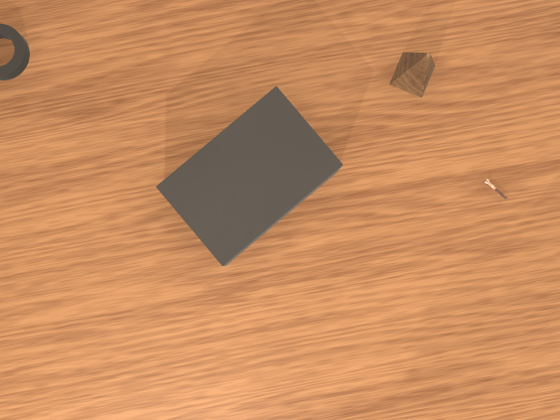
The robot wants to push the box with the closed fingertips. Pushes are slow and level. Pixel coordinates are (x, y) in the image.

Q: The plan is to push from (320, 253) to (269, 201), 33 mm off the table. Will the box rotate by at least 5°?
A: No
